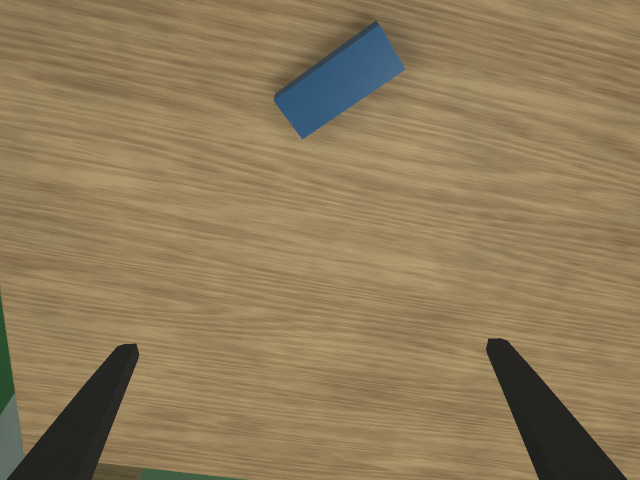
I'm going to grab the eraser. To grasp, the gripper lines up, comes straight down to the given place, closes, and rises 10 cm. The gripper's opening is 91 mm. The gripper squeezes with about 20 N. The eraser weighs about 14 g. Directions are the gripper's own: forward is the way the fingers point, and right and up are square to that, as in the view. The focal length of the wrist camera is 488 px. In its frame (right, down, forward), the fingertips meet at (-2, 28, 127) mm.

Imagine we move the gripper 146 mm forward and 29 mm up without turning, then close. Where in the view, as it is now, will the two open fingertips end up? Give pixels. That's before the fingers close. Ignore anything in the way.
(215, 87) and (404, 86)

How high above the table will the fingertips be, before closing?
6 mm

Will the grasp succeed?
Yes.
